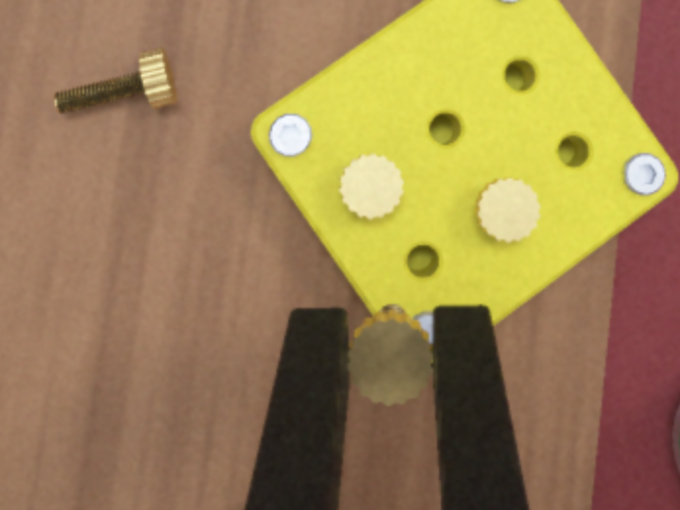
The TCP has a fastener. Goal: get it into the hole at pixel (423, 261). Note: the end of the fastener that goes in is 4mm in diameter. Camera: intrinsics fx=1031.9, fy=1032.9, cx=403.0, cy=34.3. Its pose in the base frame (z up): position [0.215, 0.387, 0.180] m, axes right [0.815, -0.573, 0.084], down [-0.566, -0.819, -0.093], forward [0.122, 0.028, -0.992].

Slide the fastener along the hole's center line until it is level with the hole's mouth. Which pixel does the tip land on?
[378, 284]
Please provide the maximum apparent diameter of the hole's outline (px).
33 px
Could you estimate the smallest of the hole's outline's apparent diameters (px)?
32 px
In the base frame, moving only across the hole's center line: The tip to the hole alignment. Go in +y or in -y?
-y
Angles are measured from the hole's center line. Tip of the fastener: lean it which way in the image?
Left
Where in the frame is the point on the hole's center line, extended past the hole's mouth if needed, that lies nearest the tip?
[447, 290]
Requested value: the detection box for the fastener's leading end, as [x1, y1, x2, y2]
[376, 302, 407, 333]
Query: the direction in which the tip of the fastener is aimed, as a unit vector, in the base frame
[0.11, 0.02, -0.99]
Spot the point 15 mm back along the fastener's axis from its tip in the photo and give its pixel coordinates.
[390, 352]
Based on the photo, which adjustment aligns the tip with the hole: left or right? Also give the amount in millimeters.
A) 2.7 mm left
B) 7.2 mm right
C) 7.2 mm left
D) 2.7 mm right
B
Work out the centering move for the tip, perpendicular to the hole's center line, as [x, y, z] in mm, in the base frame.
[7.8, -1.3, 0.0]
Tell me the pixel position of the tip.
[392, 318]
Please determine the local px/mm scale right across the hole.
6.3
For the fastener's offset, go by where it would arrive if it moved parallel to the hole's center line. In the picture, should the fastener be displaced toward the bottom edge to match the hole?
No
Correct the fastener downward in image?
No
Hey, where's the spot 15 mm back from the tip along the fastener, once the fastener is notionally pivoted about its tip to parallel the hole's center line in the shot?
[401, 341]
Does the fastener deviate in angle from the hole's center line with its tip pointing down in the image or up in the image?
Up
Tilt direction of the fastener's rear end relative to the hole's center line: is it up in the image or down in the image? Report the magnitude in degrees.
Down, 4 deg
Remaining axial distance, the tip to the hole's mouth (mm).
Can't tell exactly when looking along the axis: about 16 to 34 mm. A side view would help.
